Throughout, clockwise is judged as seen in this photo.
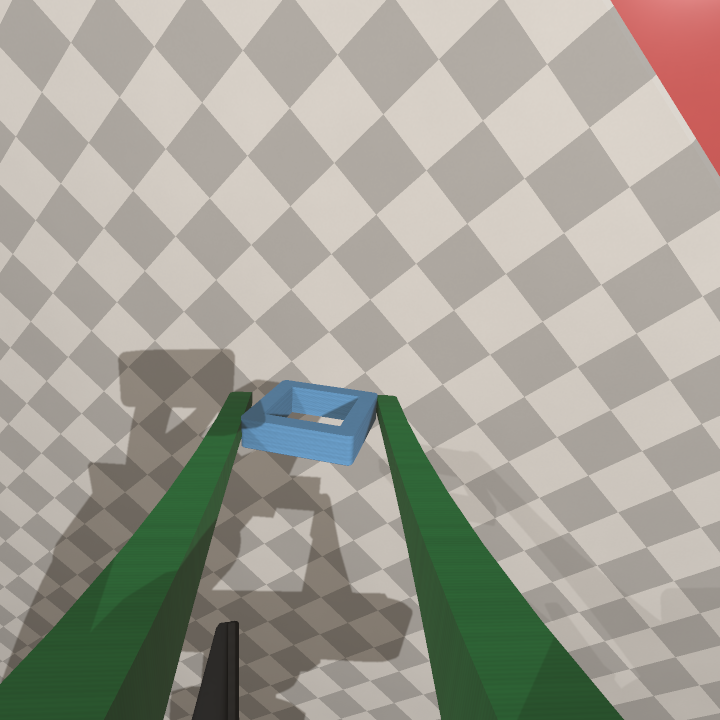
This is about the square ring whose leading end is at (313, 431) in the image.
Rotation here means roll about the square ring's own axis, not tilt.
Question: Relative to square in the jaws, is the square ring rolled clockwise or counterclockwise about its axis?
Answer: Clockwise
